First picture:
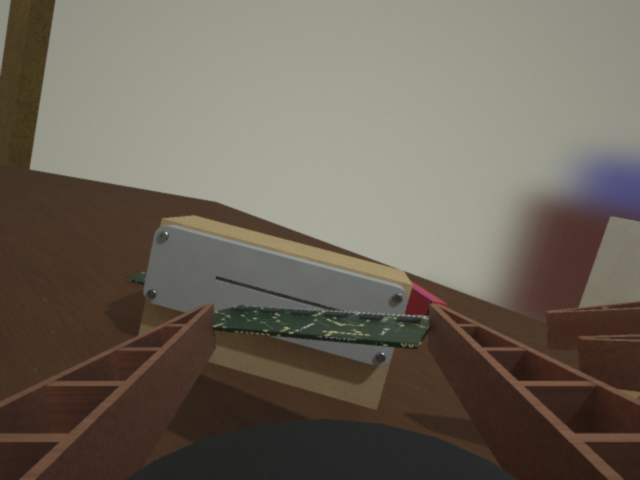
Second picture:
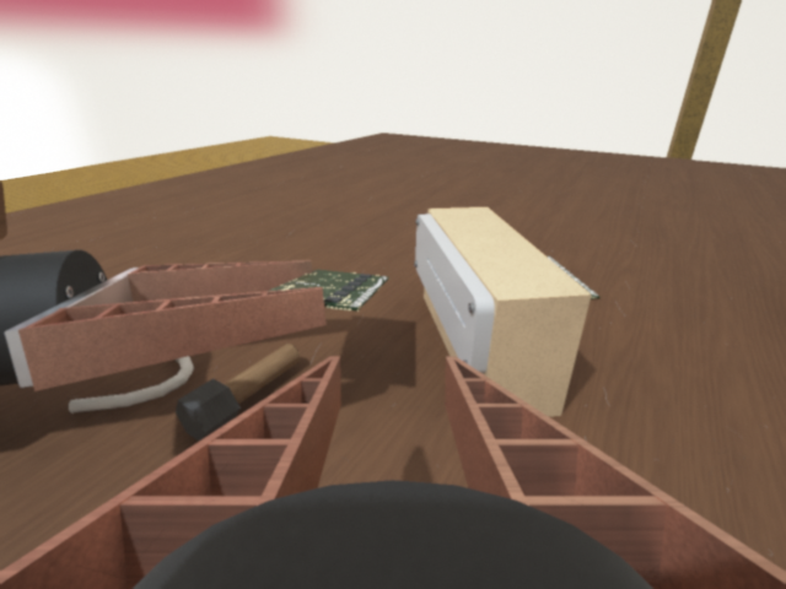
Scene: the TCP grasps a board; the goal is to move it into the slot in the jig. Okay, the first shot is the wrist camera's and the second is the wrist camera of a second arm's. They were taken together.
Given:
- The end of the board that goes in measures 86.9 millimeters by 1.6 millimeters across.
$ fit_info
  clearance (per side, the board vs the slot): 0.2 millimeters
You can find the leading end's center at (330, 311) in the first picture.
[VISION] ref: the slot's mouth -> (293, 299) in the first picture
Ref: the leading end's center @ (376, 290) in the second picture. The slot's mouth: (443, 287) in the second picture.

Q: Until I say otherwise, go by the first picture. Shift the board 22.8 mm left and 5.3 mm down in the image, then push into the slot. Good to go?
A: No. Tilt the board's tail end 17° right and 6° down in the image, pivoting on its leading end. Roll it 16° clockwise, as seen from its tail end. Then make that move, and slide it straight in.
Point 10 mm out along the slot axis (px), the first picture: (289, 303)
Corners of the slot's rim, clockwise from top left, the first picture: (218, 277), (370, 318), (369, 321), (217, 280)
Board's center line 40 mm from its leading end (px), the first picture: (287, 330)
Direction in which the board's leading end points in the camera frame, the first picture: [0.37, 0.00, 0.93]
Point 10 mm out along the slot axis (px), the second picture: (426, 288)
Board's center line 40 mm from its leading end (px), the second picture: (303, 282)
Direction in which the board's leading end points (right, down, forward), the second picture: [0.99, 0.11, -0.12]
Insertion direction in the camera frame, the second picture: [0.99, -0.06, 0.14]
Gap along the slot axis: 41.8 mm
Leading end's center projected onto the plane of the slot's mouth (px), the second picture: (454, 286)
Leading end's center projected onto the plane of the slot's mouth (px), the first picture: (335, 290)
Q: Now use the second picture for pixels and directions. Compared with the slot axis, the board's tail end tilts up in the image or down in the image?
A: Up
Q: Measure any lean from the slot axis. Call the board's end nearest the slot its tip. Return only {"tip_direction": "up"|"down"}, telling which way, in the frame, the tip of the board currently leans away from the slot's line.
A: {"tip_direction": "down"}
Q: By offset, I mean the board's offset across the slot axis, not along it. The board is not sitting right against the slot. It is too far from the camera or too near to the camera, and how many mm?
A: Too near to the camera, by 23.4 mm.
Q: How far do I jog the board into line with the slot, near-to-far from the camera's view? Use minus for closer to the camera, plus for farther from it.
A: +23.4 mm
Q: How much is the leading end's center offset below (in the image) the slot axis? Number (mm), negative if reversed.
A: 0.0
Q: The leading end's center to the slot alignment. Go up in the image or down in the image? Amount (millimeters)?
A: 0.0 mm
